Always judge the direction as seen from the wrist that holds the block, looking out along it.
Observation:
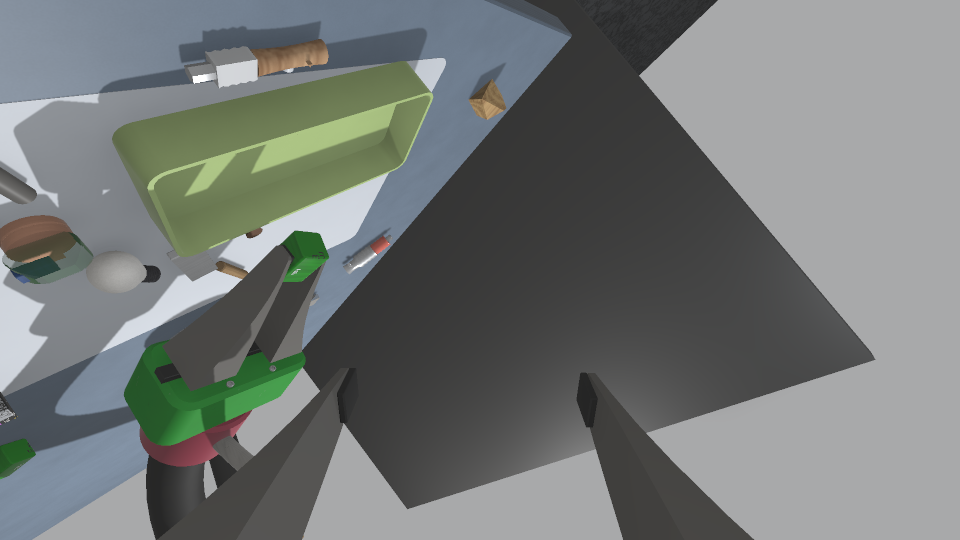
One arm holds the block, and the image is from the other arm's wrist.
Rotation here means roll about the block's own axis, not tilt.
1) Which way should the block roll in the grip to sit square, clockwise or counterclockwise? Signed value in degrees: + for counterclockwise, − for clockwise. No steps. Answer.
-8

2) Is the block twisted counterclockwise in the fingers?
yes
